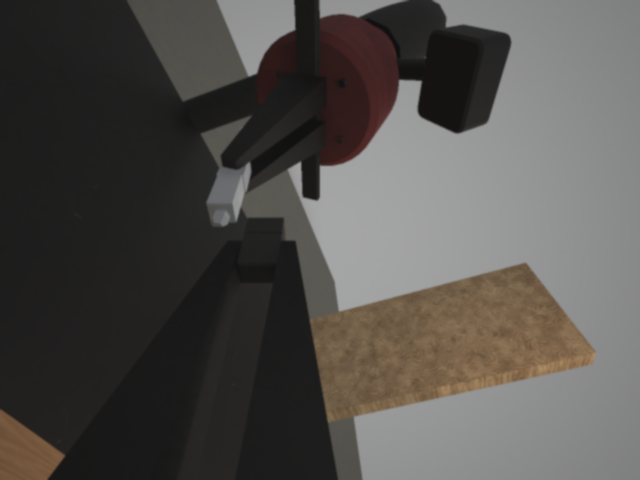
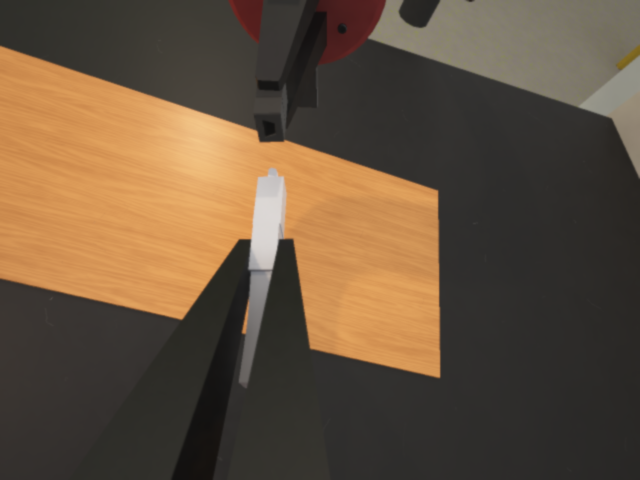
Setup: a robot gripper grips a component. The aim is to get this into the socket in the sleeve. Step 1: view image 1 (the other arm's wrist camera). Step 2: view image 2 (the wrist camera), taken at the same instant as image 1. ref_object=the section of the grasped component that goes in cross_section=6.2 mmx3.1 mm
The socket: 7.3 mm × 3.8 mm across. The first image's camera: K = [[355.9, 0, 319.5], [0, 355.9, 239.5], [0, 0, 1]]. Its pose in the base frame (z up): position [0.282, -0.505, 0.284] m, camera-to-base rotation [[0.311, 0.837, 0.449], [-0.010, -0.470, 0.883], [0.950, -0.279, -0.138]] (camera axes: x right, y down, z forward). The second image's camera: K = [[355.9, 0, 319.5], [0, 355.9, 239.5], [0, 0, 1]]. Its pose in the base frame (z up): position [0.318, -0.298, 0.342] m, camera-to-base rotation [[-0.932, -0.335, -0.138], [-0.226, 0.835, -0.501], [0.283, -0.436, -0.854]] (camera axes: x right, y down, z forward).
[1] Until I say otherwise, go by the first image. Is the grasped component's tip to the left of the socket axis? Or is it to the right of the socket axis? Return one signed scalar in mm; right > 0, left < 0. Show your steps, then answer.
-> Tip at [217, 224], socket at [267, 226]
Gap along the axis ≈ 2.0 mm
Pushed straight in, it lands at [216, 228]
Its miss has a component of 49.1 px left
Scale that way ≈ 2.8 px/mm
Offset = 49.1 / 2.8 = 17.5 mm
Answer: -17.5

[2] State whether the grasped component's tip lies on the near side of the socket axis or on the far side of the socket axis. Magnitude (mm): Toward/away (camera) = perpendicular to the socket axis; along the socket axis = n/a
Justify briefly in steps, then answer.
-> The first image: tip at [217, 224], socket at [267, 226]
The second image: tip at [274, 170], socket at [269, 128]
Let g be the gap along the axis, d the offset away from the first image's camera, and s the offset to the right in the first image
s ≈ -17.5 mm
In the first image it looks -2.5 mm out along the axis: 0.64 g - 0.76 d - 0.08 s = -2.5
In the second image it looks 15.1 mm out along the axis: 0.66 g + 0.39 d - 0.64 s = 15.1
Solving: g = 1.9 mm, d = 6.7 mm
Answer: far side, 6.7 mm
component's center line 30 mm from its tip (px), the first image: [232, 181]
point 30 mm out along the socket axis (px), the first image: [275, 182]
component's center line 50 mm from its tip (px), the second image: [263, 290]
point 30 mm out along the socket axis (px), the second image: [262, 197]
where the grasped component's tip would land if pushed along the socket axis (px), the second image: [274, 167]
